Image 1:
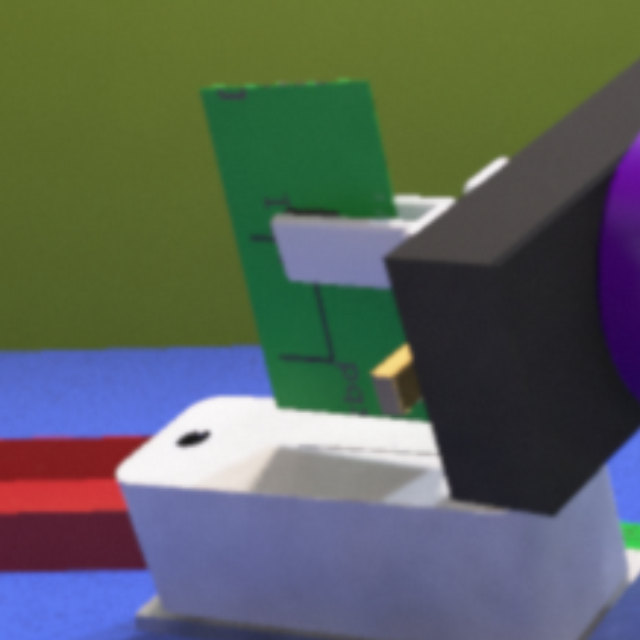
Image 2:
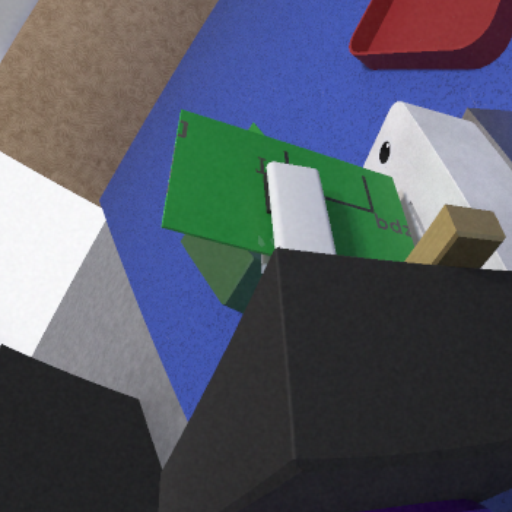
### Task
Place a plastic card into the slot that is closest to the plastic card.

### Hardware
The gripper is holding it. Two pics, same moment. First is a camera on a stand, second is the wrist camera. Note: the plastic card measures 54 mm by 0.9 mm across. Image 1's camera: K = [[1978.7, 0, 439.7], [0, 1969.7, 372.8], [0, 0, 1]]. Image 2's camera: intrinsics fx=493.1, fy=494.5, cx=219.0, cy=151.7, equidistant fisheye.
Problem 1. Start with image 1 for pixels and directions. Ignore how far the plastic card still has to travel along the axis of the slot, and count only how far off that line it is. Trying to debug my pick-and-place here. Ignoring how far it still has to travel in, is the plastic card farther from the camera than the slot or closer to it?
Farther
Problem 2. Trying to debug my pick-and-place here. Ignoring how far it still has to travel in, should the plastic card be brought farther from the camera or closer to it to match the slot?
Closer
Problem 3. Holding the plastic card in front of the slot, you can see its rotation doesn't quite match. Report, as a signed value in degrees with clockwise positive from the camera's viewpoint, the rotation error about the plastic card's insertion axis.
+6 degrees
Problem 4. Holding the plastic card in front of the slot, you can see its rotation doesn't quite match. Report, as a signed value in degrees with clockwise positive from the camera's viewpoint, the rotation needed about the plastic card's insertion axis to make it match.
-6 degrees
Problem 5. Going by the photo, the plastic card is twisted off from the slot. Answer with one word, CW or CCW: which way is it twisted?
CW
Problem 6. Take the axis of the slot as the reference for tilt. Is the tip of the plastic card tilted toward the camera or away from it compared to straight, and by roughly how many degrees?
Toward the camera, 5°
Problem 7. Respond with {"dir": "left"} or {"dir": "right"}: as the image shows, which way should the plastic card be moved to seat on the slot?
{"dir": "right"}
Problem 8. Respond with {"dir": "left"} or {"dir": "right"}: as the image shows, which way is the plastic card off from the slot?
{"dir": "left"}
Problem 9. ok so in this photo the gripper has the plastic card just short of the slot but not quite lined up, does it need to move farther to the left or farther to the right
farther to the right
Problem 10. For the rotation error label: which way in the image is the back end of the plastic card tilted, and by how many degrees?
Right, 3°
